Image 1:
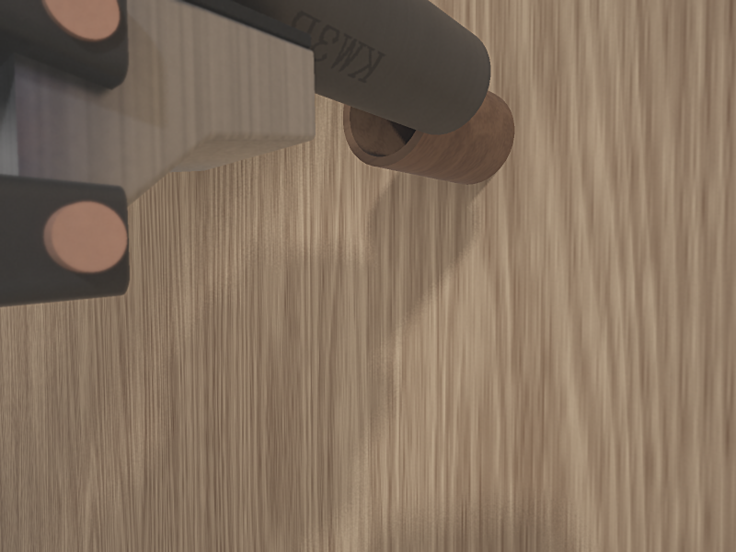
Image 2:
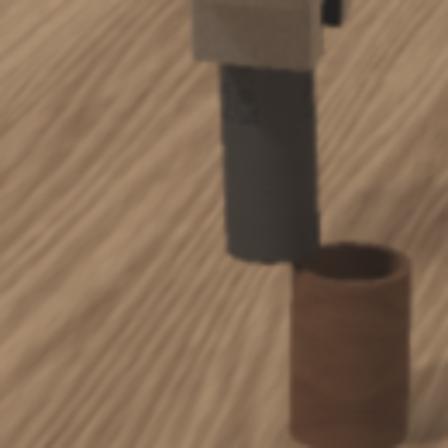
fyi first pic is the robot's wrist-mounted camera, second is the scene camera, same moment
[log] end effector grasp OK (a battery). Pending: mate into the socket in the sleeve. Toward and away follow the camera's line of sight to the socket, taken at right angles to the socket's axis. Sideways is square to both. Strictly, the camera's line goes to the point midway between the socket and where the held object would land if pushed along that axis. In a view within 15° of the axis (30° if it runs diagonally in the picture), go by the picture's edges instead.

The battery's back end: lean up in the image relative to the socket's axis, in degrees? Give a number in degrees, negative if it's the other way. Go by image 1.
1
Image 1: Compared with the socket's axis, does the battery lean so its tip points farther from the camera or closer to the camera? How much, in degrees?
Farther, 2 deg
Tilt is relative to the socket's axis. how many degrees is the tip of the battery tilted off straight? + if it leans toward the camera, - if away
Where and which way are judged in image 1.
-2°
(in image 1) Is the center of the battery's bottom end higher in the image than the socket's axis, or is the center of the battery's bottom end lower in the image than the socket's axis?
Higher
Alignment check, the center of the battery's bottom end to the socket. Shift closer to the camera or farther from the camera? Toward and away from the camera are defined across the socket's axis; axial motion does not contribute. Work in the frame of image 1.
Farther
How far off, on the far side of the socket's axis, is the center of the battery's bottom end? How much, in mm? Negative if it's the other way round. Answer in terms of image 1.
-13.0
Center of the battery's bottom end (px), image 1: (444, 83)
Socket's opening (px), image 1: (384, 108)
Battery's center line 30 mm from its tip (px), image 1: (330, 22)
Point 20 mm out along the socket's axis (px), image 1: (310, 82)
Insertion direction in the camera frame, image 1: [0.66, -0.03, 0.75]
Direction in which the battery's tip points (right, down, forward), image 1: [0.62, -0.02, 0.78]
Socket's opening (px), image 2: (351, 263)
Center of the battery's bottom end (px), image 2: (273, 249)
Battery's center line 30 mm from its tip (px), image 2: (267, 100)
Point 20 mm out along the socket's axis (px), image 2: (353, 164)
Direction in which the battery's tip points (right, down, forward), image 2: [0.04, 0.97, 0.23]
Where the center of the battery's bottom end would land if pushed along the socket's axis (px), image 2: (273, 257)
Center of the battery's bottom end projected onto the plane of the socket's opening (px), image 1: (449, 85)
